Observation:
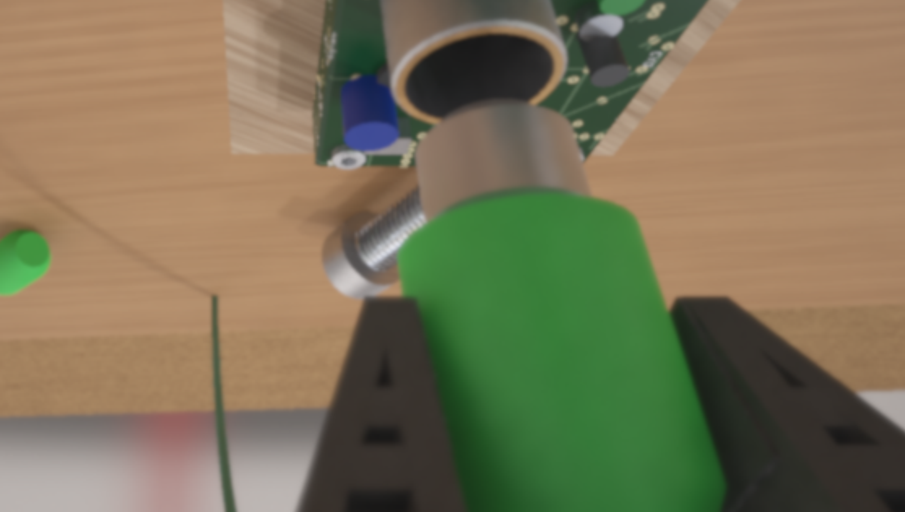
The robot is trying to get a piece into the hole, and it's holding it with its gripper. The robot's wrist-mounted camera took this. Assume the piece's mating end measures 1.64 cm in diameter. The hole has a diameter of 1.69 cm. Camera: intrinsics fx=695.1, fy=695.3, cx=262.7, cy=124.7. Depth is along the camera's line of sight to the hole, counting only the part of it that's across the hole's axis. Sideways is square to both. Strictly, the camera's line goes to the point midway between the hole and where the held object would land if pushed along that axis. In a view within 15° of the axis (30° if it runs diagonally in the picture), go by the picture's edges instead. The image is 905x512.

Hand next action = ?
It's lined up and straight, so guide it straight in.

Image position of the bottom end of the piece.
(488, 129)

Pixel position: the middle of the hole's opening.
(477, 80)

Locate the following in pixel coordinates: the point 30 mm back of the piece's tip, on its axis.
(550, 420)

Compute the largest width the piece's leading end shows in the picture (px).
109 px

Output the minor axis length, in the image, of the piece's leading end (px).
55 px

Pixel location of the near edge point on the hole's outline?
(468, 35)

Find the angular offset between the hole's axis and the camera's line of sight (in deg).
55°

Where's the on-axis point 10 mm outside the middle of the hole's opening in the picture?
(493, 154)

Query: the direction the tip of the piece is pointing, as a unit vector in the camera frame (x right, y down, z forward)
[0.00, -0.83, 0.55]

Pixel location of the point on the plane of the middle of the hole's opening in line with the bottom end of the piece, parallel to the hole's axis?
(477, 80)

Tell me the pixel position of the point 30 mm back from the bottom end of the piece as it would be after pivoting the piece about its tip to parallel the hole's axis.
(550, 420)
